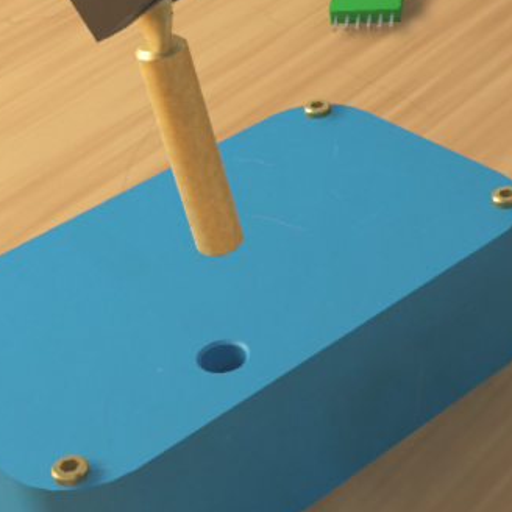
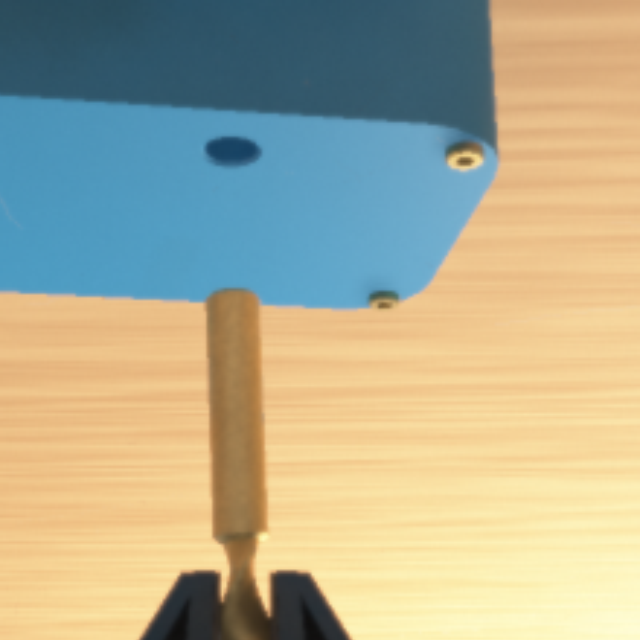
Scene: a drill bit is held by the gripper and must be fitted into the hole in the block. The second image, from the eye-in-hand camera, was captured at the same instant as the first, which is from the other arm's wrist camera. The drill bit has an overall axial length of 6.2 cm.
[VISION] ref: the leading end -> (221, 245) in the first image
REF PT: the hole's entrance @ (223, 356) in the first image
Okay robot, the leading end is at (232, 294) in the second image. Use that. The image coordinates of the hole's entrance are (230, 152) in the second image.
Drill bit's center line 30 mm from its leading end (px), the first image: (154, 25)
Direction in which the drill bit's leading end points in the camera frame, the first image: [0.16, 0.78, 0.60]
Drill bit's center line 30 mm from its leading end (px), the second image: (241, 562)
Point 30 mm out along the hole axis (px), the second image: (229, 391)
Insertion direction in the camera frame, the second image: [0.00, -0.95, 0.30]
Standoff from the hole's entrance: 20.0 mm
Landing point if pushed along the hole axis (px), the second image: (232, 134)
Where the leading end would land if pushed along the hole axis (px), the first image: (244, 368)
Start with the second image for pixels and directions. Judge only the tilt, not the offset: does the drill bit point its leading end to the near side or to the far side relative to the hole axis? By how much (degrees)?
Near side, 6°
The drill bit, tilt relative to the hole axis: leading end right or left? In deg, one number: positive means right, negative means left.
-2
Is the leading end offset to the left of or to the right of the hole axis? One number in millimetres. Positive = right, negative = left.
0.2
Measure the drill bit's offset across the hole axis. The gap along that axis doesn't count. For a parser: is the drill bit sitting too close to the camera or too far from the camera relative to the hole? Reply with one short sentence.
It is too close to the camera.
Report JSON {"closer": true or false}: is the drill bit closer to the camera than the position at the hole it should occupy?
{"closer": true}
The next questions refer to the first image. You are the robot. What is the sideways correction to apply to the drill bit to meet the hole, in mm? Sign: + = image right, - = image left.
-2.5 mm
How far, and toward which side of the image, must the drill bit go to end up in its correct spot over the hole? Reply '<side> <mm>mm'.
left 2.5mm
